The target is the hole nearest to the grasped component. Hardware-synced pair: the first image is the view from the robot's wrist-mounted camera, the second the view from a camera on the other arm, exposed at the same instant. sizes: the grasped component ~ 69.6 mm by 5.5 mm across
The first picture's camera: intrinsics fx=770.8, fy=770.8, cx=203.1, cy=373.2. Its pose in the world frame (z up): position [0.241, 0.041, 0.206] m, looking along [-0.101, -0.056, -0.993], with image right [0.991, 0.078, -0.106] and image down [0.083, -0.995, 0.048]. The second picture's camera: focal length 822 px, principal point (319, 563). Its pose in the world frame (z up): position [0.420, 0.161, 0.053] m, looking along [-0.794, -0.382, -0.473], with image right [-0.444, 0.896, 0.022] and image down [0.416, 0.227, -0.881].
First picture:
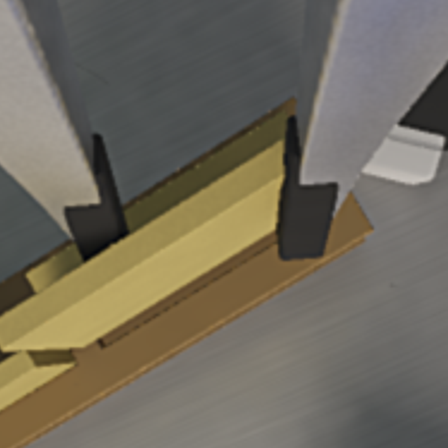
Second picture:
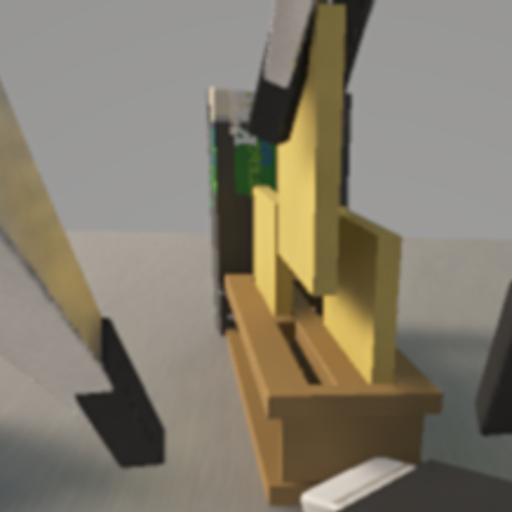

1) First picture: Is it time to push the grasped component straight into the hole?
Yes. It's lined up and straight, so guide it straight in.

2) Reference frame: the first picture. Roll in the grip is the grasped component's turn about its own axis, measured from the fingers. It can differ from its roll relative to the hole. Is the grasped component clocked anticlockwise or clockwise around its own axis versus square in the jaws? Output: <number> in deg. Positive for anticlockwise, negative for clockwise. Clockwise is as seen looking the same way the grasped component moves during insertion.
26
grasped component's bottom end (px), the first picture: (196, 264)
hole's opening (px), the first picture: (205, 271)
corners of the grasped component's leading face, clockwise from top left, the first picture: (71, 328), (315, 177), (327, 197), (83, 347)
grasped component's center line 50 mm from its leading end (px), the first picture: (164, 237)
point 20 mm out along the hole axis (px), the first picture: (197, 264)
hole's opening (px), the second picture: (302, 348)
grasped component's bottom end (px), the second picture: (303, 271)
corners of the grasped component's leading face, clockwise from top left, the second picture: (277, 252), (295, 252), (336, 295), (312, 296)
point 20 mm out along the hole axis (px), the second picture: (303, 272)
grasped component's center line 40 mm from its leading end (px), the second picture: (305, 96)
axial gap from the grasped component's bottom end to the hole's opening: 20 mm
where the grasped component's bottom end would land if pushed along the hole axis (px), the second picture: (302, 348)
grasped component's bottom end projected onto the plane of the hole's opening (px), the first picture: (205, 271)

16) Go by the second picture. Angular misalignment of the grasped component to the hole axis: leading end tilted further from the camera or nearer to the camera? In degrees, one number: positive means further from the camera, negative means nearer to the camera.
0
